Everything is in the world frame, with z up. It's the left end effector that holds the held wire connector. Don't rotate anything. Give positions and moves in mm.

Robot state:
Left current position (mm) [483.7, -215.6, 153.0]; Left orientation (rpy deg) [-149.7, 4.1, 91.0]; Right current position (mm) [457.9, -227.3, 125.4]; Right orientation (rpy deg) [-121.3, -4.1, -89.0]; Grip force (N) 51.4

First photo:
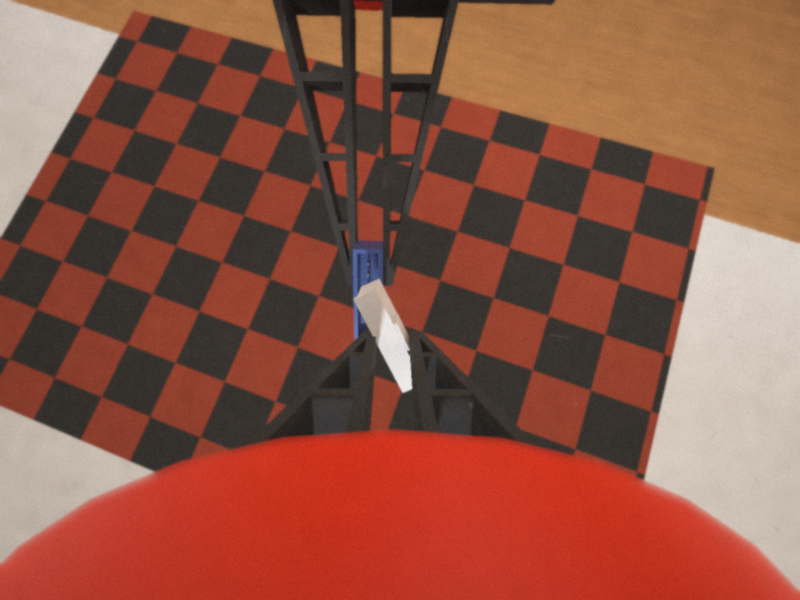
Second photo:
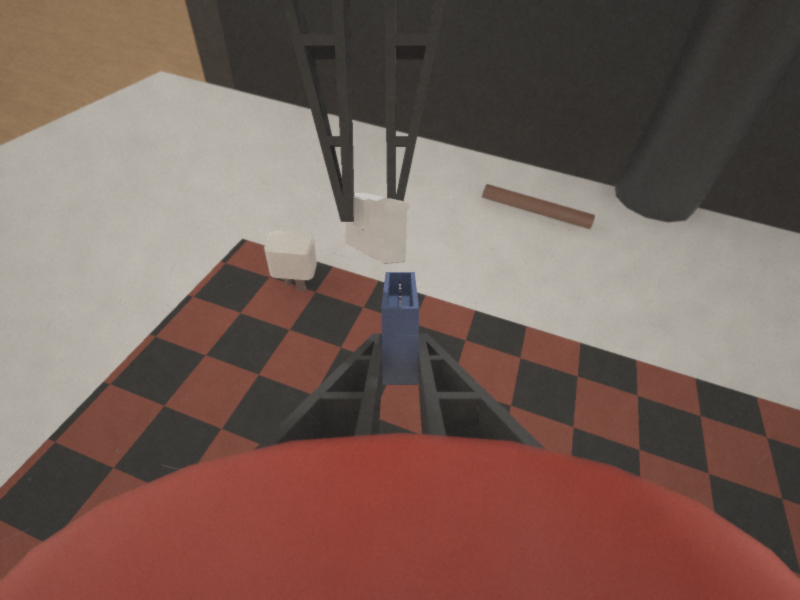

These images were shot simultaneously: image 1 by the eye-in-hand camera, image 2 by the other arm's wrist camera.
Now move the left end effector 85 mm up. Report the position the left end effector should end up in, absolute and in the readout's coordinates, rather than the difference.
[483.7, -215.6, 238.0]
